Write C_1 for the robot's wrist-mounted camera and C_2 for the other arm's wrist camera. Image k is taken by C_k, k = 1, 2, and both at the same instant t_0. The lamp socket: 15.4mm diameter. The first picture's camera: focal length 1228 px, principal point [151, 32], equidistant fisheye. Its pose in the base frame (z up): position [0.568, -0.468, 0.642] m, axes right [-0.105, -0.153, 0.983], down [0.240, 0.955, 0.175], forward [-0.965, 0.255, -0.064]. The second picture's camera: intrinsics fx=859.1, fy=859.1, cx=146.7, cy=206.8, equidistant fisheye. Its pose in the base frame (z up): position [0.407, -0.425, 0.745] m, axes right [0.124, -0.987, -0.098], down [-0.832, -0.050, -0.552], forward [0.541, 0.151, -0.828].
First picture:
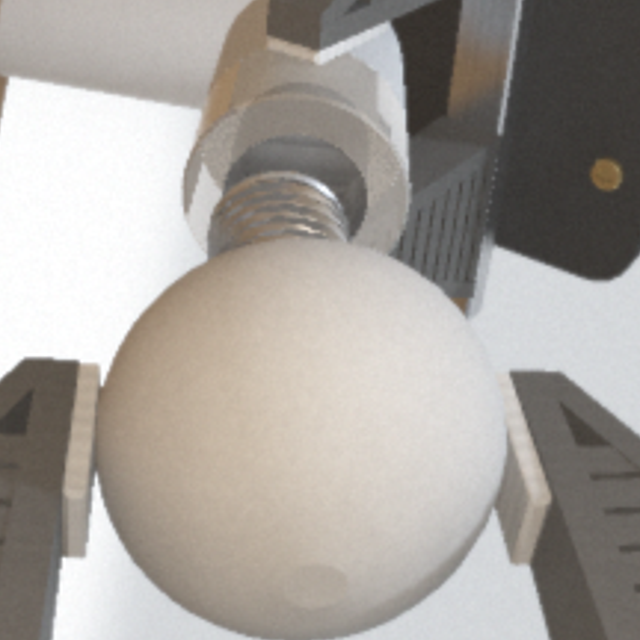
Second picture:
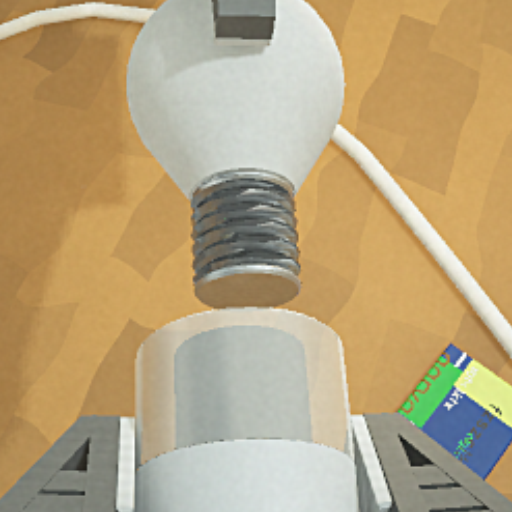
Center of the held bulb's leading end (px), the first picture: [276, 228]
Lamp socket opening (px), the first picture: [294, 199]
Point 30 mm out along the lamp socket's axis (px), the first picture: [272, 365]
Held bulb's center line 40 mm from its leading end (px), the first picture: [307, 510]
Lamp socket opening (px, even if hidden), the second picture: [239, 356]
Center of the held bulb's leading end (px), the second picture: [247, 293]
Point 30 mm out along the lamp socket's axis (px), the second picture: [228, 157]
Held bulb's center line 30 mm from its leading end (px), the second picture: [236, 96]
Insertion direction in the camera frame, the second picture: [-0.01, 0.81, -0.59]
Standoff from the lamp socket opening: 9.4 mm
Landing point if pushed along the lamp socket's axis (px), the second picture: [251, 360]
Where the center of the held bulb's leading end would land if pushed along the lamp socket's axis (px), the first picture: [283, 185]

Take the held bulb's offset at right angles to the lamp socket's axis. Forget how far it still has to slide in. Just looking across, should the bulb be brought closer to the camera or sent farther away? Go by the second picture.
closer

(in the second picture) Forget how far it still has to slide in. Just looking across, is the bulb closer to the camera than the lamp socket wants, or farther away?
farther away

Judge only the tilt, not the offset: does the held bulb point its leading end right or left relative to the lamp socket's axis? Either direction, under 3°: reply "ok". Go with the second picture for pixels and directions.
ok

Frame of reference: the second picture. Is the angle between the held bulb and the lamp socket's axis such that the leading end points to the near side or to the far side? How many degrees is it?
Far side, 7.6°
